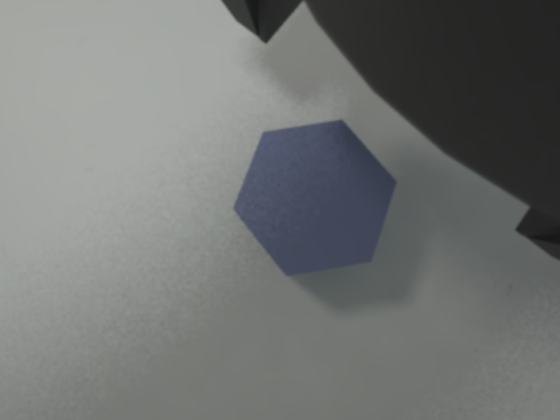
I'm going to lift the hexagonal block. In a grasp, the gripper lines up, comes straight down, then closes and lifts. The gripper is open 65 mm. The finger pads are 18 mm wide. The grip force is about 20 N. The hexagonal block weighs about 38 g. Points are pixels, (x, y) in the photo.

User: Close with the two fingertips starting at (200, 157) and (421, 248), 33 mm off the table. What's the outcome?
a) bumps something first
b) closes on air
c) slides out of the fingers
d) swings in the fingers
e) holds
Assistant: b
